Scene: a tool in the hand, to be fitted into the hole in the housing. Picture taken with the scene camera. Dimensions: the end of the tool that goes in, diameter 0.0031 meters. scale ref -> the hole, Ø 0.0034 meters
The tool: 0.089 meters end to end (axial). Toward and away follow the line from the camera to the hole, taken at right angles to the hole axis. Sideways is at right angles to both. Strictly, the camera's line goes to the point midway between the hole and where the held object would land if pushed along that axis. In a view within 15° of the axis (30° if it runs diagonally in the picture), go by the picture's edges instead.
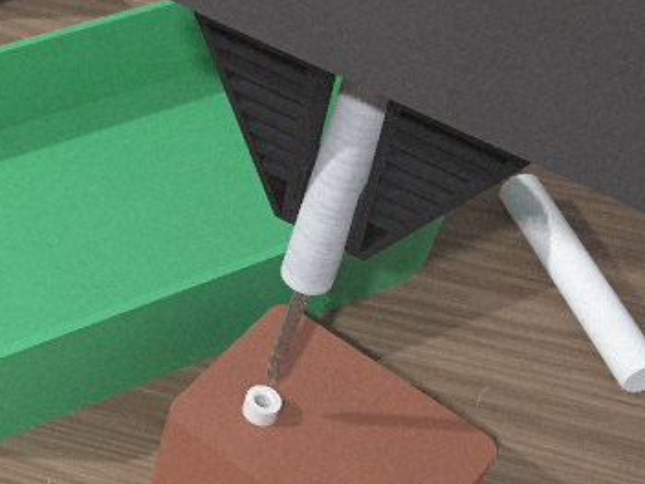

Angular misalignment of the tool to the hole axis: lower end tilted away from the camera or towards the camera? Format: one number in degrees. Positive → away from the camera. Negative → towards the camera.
0
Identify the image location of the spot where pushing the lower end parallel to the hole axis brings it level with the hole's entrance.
(264, 399)
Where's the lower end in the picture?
(269, 383)
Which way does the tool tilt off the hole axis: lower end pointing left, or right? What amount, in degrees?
0°
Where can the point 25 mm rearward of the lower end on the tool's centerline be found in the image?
(296, 305)
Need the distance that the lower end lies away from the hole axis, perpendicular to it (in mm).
0.1 mm
